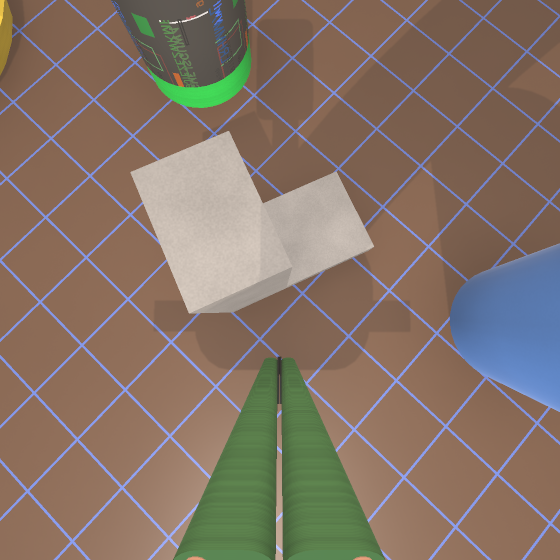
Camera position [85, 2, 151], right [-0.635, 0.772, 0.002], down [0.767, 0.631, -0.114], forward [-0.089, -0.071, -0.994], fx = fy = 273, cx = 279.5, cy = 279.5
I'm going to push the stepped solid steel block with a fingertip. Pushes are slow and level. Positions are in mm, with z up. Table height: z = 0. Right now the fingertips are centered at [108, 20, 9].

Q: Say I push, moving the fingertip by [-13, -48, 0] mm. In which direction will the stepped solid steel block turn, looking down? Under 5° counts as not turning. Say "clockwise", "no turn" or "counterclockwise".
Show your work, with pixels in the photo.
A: The push goes from [279, 369] to [224, 288].
In the photo, it goes mostly up.
The center of mass is at [248, 243]. Projected to the push's height, it's at [253, 254].
The push's line passes left of the center of mass.
Pushing up, left of the center of mass, turns it clockwise.
Answer: clockwise

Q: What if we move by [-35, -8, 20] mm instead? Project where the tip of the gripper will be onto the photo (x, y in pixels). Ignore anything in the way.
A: [315, 303]

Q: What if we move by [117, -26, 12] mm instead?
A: [57, 555]

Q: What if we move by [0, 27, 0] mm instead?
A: [321, 404]
